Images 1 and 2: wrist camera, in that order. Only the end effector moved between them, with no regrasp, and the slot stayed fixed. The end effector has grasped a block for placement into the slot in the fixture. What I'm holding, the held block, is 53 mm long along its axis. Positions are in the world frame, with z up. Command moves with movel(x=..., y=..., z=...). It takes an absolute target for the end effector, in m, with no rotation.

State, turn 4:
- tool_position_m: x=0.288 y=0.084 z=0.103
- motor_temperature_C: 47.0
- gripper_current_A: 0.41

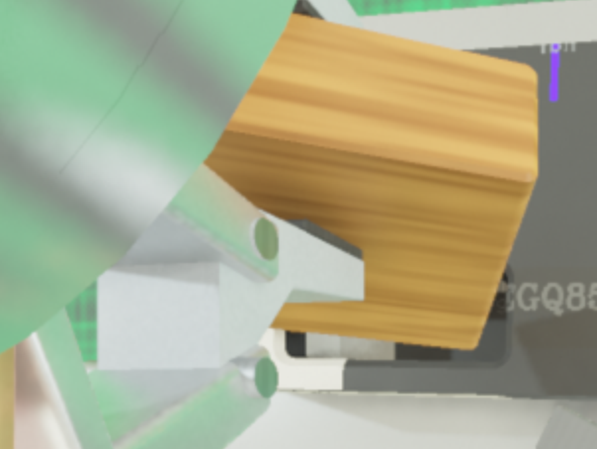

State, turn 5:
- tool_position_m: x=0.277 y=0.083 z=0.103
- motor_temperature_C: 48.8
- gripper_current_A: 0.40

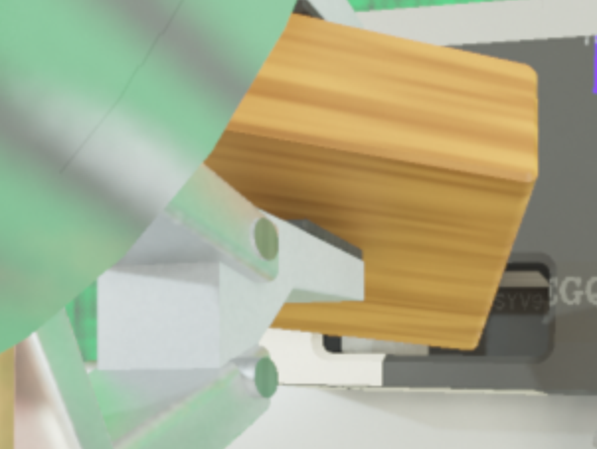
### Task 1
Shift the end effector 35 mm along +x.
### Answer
movel(x=0.312, y=0.083, z=0.103)

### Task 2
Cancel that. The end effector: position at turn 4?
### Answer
x=0.288 y=0.084 z=0.103
